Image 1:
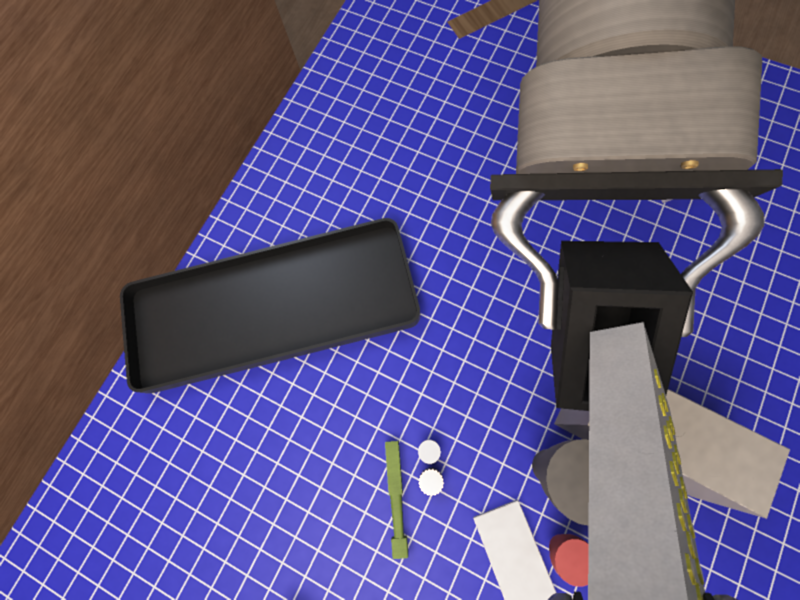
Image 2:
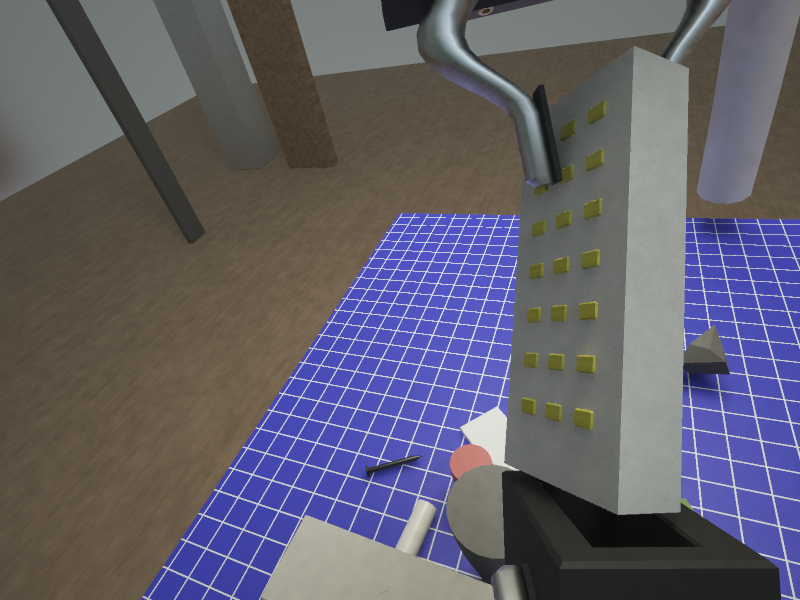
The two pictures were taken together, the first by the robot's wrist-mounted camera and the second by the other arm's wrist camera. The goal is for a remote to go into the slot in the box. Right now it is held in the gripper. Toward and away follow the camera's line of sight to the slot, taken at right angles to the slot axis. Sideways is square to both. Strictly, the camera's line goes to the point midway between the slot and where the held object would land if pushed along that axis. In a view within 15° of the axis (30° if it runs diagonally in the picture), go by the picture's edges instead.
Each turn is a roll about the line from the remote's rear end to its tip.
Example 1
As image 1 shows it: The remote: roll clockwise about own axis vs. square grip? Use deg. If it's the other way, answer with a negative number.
-24
